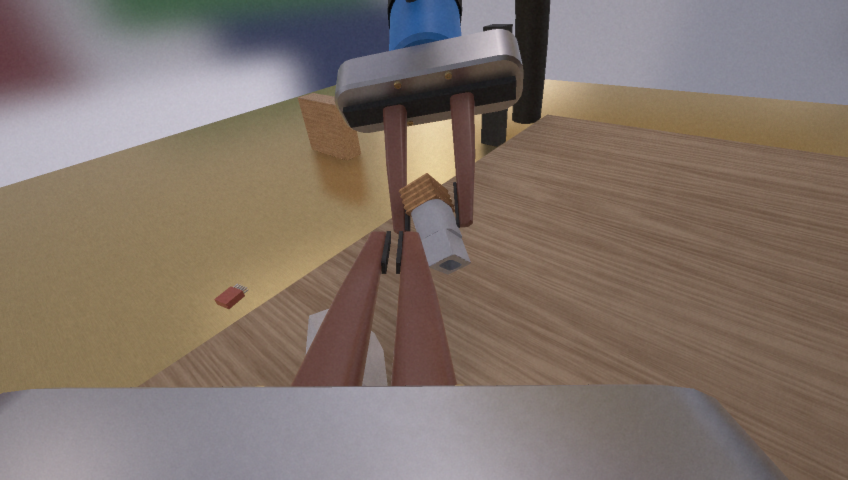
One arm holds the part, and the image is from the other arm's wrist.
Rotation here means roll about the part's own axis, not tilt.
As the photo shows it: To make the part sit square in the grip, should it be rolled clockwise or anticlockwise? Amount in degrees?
Clockwise, 19°
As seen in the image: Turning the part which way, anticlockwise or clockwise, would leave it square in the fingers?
Clockwise
